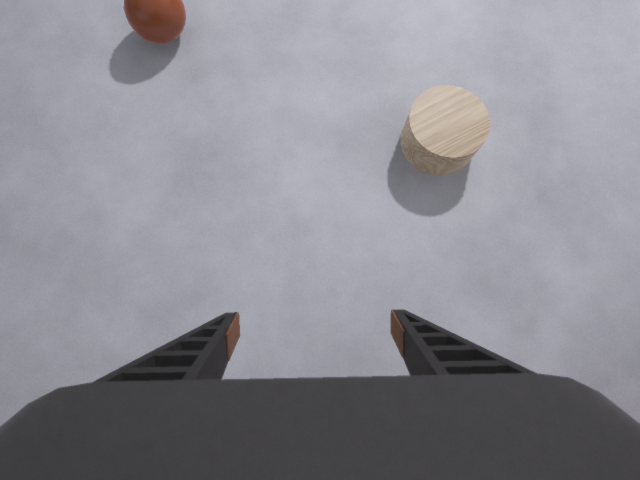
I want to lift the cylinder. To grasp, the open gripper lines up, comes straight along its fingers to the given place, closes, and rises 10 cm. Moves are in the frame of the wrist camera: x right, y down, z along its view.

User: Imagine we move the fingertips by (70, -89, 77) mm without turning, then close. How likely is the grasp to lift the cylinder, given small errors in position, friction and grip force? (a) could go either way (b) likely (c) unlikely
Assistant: a
